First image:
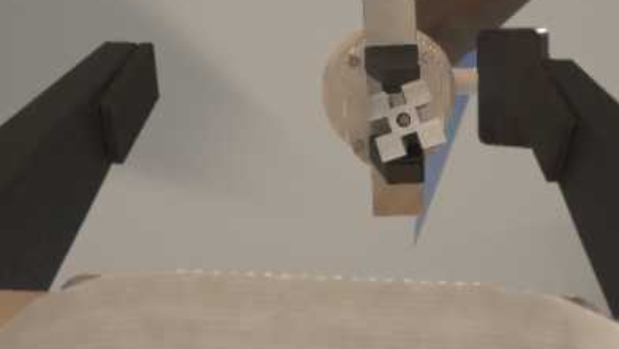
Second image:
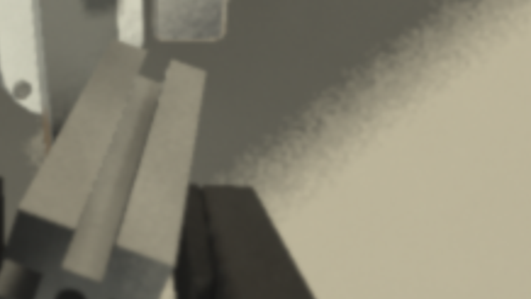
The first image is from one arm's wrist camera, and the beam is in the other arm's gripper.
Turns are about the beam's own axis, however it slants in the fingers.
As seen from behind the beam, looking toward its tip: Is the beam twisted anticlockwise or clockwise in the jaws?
Clockwise
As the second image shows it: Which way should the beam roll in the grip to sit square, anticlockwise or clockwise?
Anticlockwise
